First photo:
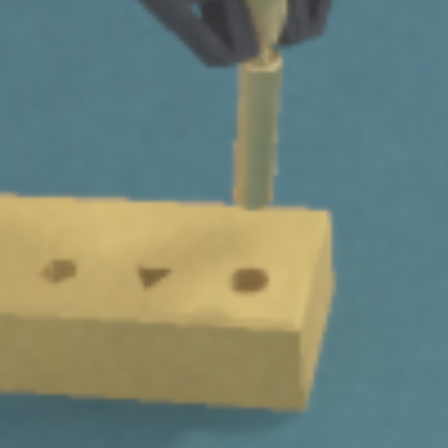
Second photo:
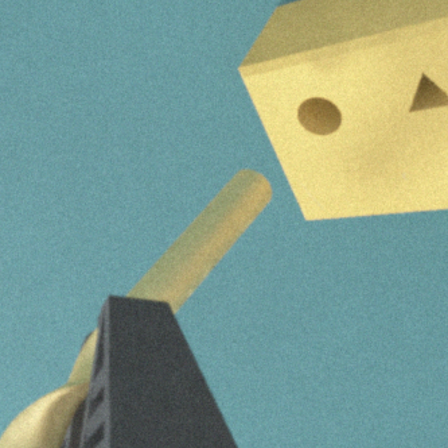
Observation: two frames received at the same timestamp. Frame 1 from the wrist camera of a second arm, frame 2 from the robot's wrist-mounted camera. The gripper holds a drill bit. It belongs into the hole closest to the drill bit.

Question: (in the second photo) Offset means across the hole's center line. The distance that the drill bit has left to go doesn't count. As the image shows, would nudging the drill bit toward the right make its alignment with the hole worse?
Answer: No
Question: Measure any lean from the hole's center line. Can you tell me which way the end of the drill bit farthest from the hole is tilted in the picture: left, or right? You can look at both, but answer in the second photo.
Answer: Left
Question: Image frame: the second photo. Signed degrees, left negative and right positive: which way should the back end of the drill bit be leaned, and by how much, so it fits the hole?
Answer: +10°
